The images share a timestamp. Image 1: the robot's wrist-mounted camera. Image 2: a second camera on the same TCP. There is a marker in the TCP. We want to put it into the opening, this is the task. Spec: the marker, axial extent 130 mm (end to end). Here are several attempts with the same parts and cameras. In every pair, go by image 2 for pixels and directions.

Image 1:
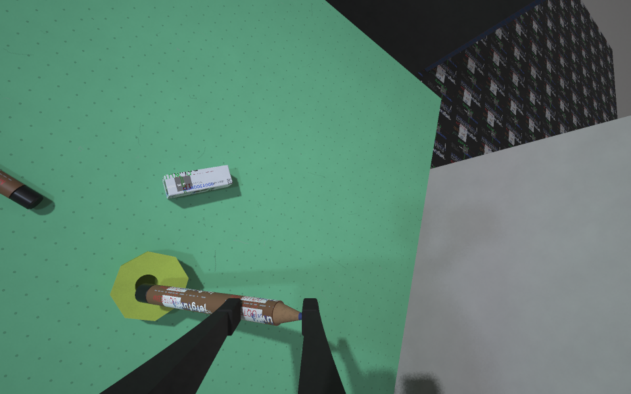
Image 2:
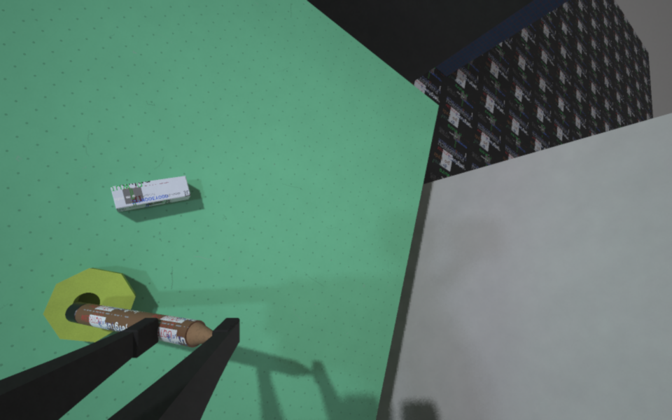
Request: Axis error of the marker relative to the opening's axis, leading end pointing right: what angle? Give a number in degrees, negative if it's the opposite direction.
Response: -32
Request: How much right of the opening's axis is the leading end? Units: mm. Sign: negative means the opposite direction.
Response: -3
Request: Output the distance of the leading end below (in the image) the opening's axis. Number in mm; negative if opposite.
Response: 3
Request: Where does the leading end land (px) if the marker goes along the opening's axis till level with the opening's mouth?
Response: (81, 308)
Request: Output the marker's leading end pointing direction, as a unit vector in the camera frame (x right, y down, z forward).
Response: [-0.89, 0.05, 0.44]

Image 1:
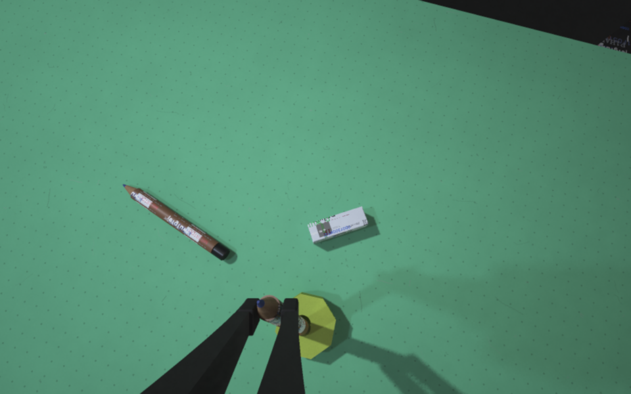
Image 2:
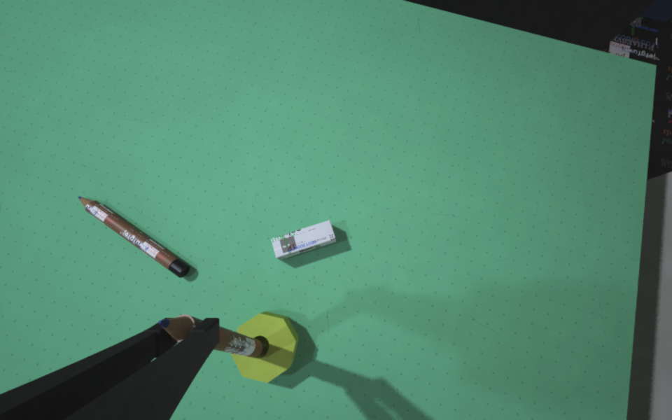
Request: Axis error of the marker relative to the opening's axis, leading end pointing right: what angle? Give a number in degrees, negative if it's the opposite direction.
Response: 7
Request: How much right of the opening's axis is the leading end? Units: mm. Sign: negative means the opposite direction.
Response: 1
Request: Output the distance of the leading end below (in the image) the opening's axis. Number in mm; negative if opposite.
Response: 3
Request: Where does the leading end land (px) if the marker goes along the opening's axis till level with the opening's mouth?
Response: (260, 349)
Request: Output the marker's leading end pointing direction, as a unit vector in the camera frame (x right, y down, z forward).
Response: [0.12, 0.48, 0.87]
